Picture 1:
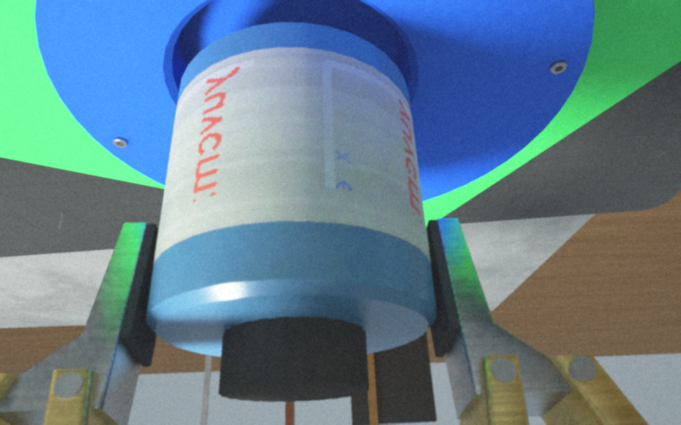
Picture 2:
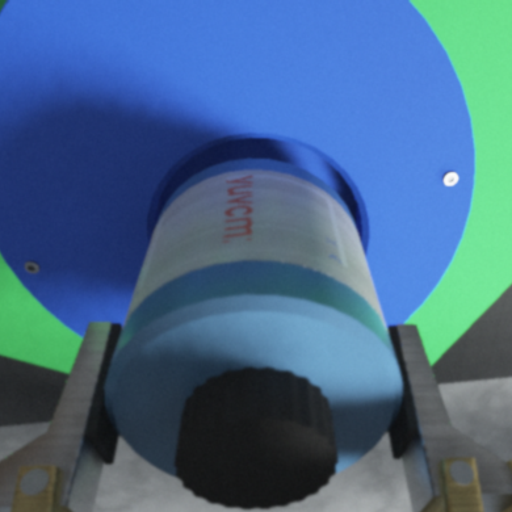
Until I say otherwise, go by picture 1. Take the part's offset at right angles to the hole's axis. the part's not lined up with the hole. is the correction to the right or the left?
to the left
